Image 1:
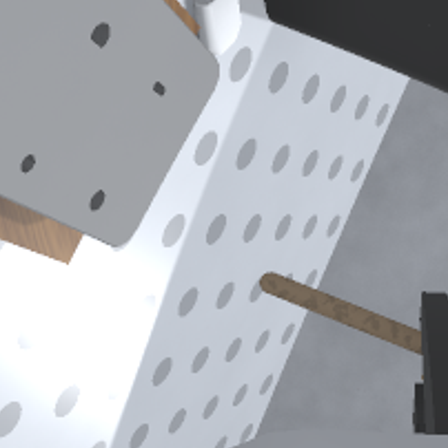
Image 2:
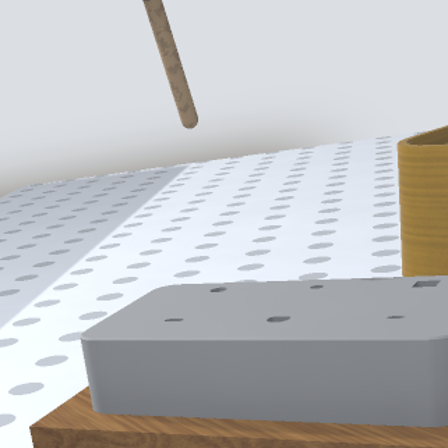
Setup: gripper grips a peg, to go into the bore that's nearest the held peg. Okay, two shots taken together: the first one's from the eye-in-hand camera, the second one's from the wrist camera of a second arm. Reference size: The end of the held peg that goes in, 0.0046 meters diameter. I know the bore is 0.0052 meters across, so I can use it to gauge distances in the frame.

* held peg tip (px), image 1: [260, 278]
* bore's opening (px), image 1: [97, 200]
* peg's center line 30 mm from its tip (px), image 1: [391, 331]
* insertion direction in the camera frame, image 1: [-0.87, -0.45, 0.20]
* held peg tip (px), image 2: [192, 128]
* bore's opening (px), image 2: [218, 289]
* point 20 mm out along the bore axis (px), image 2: [210, 220]
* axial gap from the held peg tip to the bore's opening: 4.49 cm
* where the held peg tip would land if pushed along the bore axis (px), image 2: [212, 291]
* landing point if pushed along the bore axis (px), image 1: [103, 196]
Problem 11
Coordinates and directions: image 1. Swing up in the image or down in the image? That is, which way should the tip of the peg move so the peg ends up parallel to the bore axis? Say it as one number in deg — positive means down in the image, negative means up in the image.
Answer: -6
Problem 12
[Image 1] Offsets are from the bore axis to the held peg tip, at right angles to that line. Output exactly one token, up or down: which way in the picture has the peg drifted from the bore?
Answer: up
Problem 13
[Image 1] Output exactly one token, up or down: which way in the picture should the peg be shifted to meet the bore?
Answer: down
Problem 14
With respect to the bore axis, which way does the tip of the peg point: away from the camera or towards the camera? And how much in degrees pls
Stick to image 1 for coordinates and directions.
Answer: towards, 9 degrees
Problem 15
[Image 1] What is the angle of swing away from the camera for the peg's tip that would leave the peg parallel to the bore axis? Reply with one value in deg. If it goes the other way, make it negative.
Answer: 9
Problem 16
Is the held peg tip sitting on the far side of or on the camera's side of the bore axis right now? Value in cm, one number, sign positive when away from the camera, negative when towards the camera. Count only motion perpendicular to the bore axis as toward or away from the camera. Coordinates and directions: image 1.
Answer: 0.14
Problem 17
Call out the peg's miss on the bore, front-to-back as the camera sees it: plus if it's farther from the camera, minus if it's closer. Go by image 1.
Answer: +1.4 mm
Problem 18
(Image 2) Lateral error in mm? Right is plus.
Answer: -1.9 mm
